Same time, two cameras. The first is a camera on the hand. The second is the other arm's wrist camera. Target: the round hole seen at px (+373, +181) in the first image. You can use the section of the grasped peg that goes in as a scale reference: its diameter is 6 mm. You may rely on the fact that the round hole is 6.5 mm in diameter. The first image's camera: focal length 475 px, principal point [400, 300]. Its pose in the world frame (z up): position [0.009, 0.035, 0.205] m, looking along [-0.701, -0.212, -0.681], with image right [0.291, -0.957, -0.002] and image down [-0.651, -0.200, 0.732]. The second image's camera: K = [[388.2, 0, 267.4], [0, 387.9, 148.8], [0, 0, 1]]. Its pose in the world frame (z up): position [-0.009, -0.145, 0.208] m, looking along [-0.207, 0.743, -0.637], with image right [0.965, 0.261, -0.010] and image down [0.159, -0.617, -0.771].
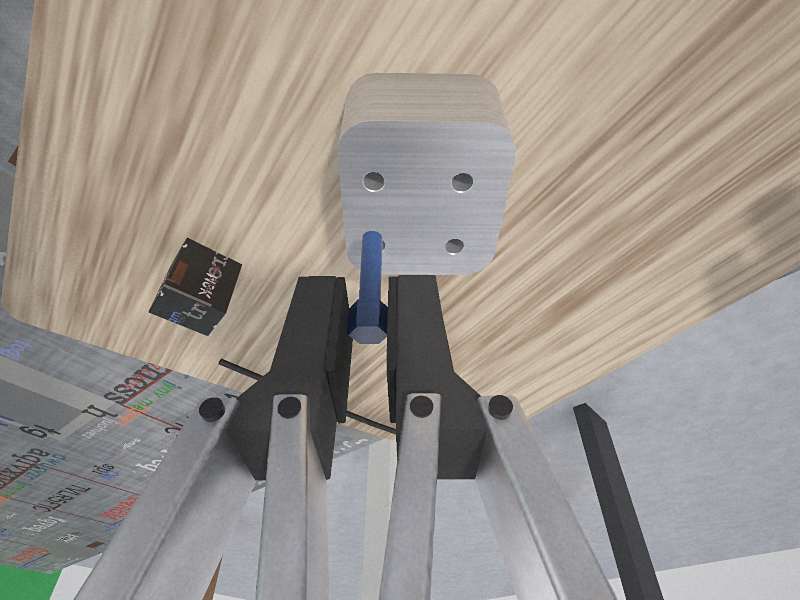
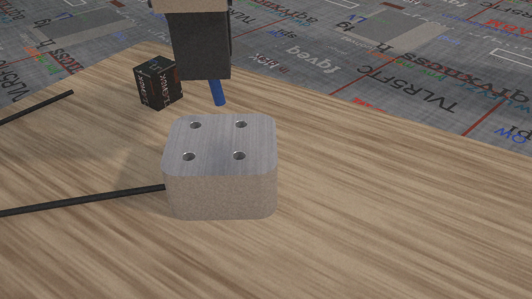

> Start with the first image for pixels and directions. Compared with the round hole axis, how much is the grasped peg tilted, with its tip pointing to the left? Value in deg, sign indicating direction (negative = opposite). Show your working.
Tip at [372, 237]
30 mm back along its center line: [368, 323]
If it were straight, that would be at [367, 313]
The difference has a component of 2.2 px to the right
At about 3.88 px/mm, that's 2.2 / 3.88 = 0.6 mm
Its back end leans asin(0.6 / 30) = 1° that way, so its tip points to the left
Answer: +1
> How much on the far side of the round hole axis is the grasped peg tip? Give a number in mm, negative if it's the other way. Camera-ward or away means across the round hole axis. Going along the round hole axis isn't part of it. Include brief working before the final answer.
The first image: tip at [372, 237], round hole at [373, 181]
The second image: tip at [220, 103], round hole at [240, 124]
Let g be the gap along the axis, d the offset away from the first image's camera, and s the offset to the right in the first image
s ≈ 0.6 mm
In the first image it looks 16.1 mm out along the axis: 0.55 g + 0.84 d = 16.1
In the second image it looks 11.8 mm out along the axis: 0.81 g + 0.09 d - 0.58 s = 11.8
Solving: g = 13.9 mm, d = 10.1 mm
Answer: +10.1
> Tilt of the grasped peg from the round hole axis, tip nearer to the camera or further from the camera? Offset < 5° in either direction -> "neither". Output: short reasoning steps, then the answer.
If it were straight, the grasped peg would be seen about 40° from end-on
It's seen about 48° from end-on
Its back end leans 48 - 40 = 8° further from the camera, so its tip points nearer to the camera
Answer: nearer
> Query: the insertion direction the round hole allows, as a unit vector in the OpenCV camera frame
[0.00, -0.73, 0.68]
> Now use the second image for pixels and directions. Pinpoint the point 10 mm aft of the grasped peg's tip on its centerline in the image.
[215, 86]
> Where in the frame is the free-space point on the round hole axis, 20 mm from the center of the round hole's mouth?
[238, 92]
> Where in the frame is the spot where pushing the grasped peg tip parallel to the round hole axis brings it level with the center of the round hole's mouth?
[222, 124]
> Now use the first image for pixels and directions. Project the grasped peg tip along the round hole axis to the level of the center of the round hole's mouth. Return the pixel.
[374, 209]
